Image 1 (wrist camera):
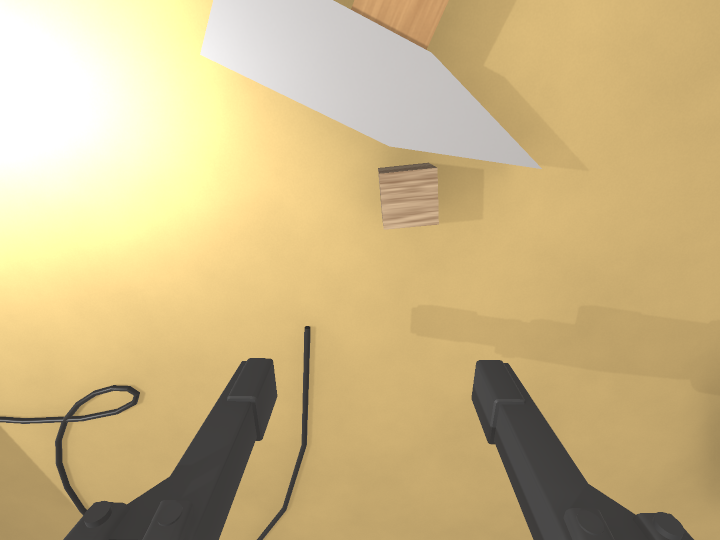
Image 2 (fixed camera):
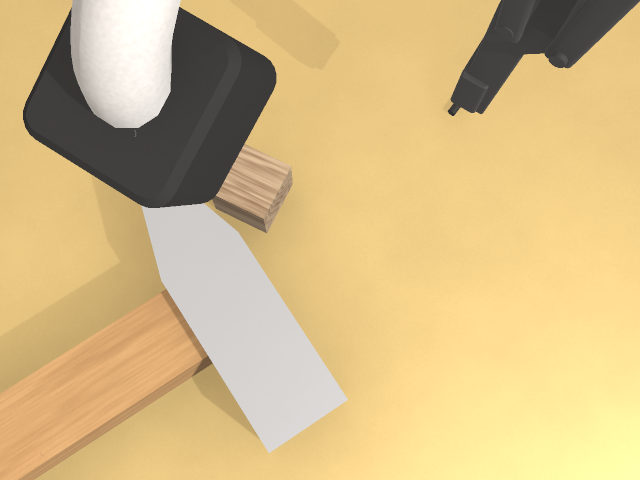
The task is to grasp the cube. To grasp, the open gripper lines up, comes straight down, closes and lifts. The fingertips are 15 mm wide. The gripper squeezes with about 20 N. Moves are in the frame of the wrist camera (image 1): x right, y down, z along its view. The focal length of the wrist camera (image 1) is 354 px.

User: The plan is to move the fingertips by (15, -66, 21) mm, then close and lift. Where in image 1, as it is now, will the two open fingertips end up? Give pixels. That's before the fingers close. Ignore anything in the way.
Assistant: (323, 204) and (492, 203)

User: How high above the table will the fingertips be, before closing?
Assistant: 17 mm

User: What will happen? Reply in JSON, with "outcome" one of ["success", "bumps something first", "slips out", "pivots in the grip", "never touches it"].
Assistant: {"outcome": "success"}
